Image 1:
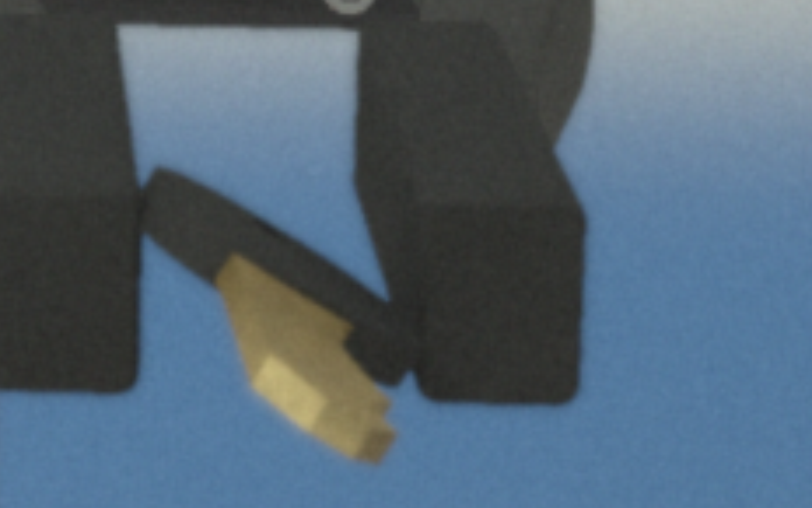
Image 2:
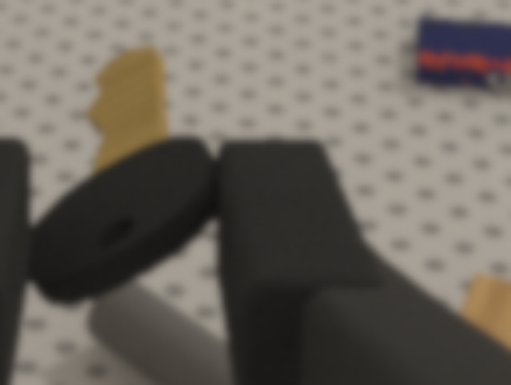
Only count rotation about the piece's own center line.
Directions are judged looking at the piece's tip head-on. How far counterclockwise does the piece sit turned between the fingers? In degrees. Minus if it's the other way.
-31
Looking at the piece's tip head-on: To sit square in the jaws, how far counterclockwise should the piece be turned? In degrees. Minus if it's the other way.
31
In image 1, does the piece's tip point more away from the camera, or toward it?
Toward
